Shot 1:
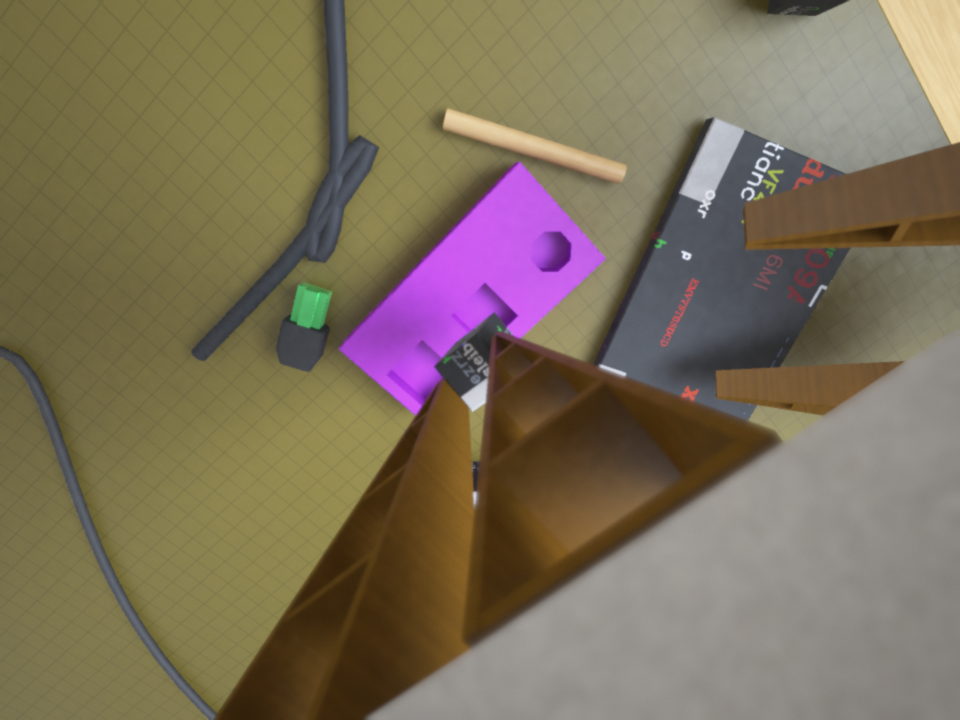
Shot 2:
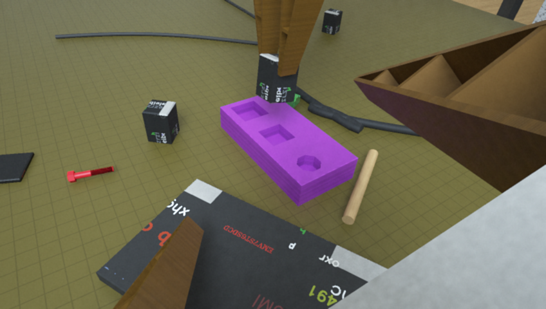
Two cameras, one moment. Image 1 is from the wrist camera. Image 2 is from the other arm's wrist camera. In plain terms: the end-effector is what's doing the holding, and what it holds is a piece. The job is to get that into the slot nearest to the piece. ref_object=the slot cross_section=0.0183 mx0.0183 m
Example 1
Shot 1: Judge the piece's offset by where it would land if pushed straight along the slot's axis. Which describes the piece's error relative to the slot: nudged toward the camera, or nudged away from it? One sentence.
It's nudged away from the camera.
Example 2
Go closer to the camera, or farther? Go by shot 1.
Closer.
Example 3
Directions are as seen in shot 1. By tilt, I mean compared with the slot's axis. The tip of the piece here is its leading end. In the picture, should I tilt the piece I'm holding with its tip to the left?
Yes
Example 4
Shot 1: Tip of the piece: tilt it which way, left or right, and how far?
14° to the left
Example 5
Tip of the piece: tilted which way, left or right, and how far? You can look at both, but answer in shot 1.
14° to the right
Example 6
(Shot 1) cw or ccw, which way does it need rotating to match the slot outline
ccw
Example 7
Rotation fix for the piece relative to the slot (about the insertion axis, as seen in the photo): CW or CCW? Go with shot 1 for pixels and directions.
CCW
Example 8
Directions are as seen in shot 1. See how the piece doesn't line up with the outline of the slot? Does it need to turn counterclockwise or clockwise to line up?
counterclockwise
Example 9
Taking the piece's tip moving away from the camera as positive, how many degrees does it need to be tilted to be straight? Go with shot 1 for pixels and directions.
-3°
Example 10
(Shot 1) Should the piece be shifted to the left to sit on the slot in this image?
Yes
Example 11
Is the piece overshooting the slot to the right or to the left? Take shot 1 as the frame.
right
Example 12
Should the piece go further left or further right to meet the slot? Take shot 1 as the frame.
left
